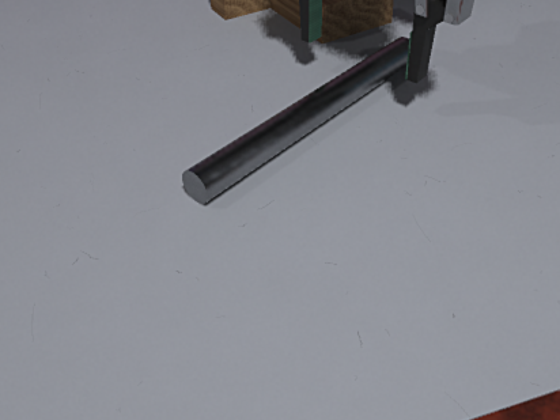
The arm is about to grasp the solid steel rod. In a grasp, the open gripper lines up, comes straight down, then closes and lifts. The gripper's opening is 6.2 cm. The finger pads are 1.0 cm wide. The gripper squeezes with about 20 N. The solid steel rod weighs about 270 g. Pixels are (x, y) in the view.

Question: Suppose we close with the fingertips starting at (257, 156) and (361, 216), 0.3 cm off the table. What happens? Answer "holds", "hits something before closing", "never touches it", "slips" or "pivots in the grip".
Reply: hits something before closing
